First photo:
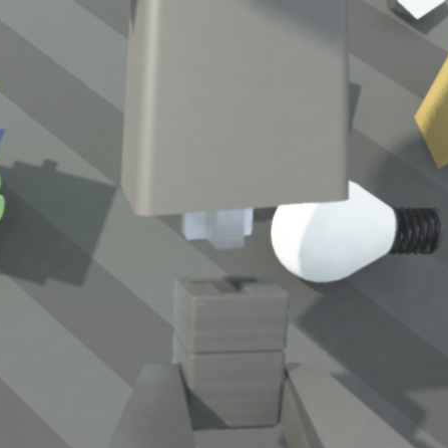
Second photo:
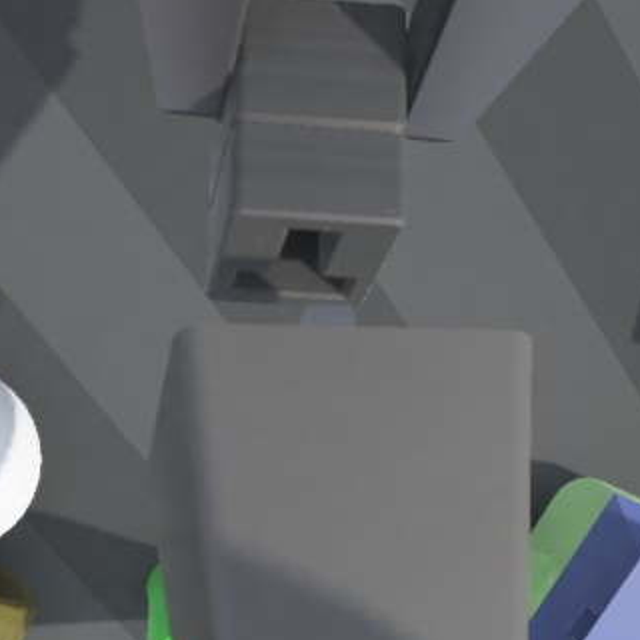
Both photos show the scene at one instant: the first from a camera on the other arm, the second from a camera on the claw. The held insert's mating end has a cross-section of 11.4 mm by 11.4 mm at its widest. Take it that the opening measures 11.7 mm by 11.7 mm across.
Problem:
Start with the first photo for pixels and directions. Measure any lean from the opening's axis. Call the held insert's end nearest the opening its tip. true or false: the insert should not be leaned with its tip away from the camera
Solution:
true

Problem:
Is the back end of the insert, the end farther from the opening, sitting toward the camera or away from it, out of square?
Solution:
Toward the camera

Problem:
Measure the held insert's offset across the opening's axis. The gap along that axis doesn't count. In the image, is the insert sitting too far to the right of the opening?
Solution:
No
